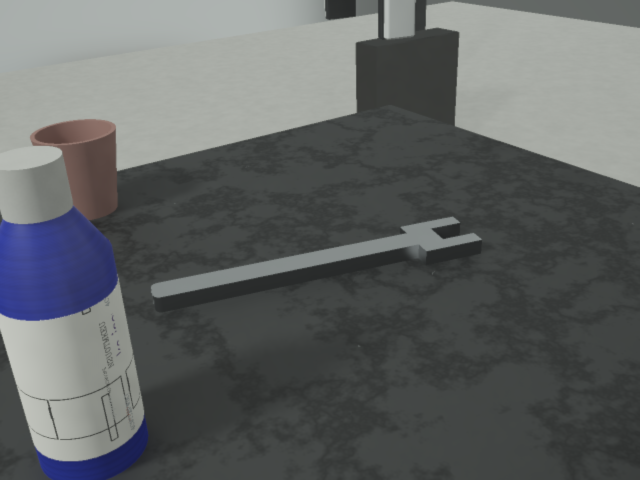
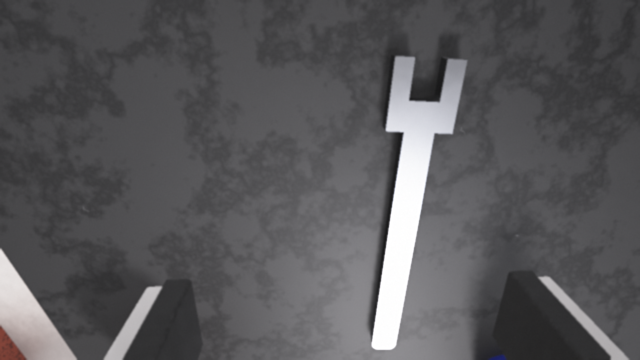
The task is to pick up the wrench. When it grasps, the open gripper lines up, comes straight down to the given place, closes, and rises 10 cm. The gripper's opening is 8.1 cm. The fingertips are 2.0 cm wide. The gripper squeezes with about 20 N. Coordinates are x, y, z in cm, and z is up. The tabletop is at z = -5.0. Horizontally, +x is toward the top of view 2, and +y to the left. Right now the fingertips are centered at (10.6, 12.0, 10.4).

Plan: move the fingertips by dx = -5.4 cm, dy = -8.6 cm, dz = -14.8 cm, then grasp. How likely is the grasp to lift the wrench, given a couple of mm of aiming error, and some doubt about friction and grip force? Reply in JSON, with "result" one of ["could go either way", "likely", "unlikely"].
{"result": "could go either way"}

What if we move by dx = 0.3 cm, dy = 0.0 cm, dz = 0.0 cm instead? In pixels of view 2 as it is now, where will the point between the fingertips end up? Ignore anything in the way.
(351, 299)

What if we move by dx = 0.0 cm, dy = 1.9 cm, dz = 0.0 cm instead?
(281, 310)

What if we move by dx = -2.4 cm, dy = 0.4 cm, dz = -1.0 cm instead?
(333, 344)

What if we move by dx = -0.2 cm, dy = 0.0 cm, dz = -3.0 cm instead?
(340, 248)
